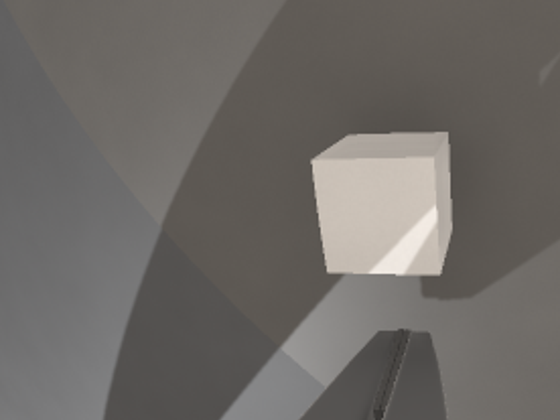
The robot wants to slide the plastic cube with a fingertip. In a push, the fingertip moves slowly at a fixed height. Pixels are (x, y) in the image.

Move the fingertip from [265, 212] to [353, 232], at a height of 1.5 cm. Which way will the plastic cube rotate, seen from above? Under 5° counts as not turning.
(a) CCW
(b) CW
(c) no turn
a
